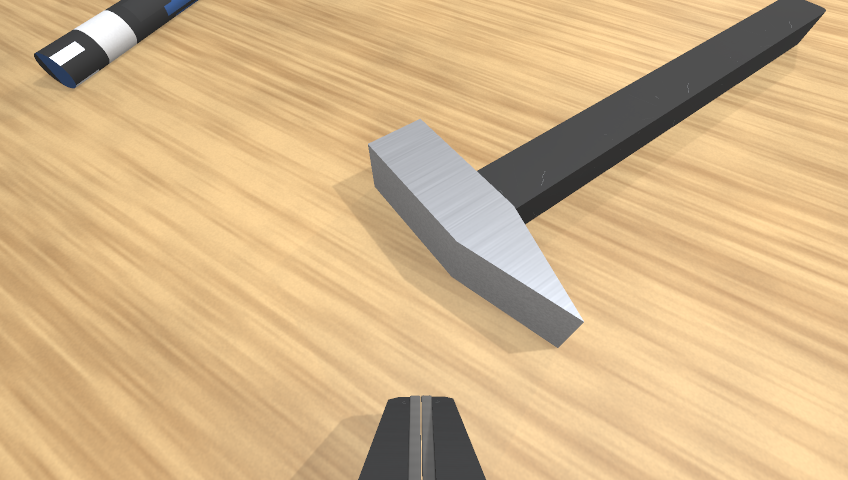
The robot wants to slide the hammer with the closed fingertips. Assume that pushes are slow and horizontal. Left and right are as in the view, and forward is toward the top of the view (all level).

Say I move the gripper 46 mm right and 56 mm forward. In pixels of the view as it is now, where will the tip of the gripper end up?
[573, 208]

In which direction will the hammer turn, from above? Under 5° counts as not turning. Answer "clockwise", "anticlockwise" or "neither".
anticlockwise
